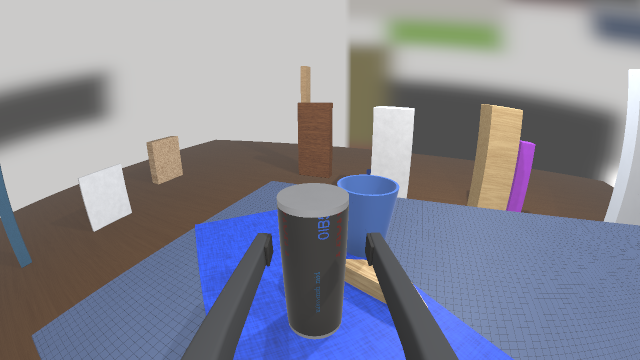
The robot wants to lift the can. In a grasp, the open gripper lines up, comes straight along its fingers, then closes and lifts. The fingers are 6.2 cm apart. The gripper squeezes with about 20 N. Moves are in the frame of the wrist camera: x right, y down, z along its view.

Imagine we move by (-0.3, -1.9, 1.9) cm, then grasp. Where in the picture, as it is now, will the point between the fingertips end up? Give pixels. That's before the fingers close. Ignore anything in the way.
(314, 211)

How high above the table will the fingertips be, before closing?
12.4 cm

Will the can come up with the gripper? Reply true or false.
true

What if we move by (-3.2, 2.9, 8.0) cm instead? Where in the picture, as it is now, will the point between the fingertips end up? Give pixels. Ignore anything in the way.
(286, 251)

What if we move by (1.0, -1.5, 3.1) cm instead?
(331, 214)

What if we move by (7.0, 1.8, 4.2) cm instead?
(400, 249)

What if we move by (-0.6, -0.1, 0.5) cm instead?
(310, 240)

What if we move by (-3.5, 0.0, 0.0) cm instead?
(266, 242)

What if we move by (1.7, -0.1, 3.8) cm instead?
(340, 230)

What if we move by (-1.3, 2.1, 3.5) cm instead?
(303, 258)
